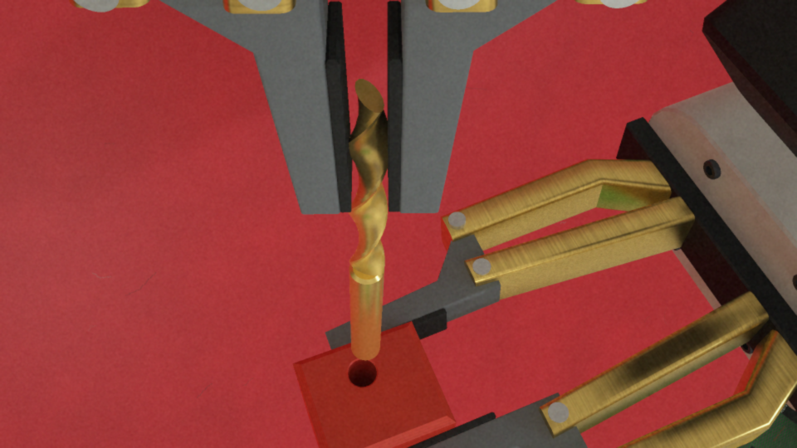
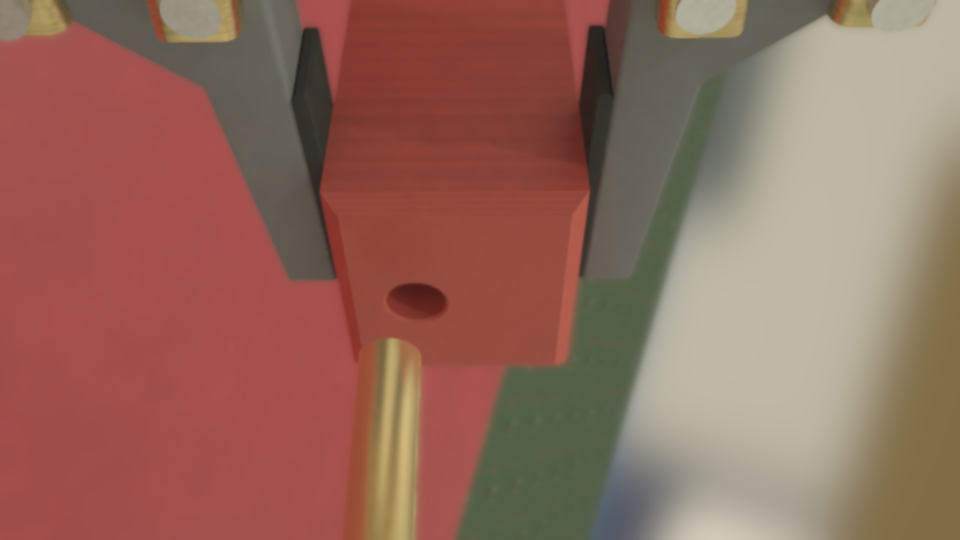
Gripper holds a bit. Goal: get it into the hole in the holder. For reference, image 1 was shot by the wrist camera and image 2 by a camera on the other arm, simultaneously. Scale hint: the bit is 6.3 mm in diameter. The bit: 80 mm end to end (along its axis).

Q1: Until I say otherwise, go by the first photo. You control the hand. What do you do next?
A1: Shift the bit 1.2 mm left and 2.6 mm towards the camera. Then guide it straight in.
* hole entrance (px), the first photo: [362, 372]
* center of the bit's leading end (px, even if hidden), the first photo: [365, 347]
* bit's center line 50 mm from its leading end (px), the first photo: [367, 223]
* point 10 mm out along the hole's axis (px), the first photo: [360, 355]
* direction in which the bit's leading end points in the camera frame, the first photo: [-0.04, 0.55, 0.83]
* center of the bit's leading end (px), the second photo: [390, 352]
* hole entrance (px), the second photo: [415, 303]
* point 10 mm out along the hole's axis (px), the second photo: [412, 380]
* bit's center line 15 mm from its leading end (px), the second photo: [381, 485]
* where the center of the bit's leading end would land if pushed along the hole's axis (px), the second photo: [394, 293]
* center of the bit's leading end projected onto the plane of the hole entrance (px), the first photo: [366, 361]
